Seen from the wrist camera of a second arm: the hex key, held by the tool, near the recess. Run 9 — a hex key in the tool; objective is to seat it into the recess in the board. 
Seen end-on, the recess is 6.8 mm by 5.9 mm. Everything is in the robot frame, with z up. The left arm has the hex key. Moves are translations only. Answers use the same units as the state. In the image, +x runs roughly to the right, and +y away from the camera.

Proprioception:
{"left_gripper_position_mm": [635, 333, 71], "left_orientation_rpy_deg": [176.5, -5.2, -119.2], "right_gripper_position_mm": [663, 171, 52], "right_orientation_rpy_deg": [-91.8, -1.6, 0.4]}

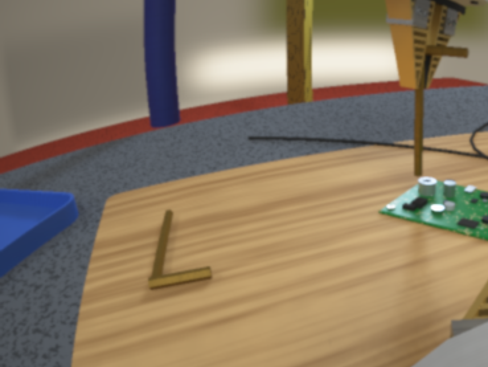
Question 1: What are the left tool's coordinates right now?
[635, 333, 71]

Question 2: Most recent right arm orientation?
[-91.8, -1.6, 0.4]
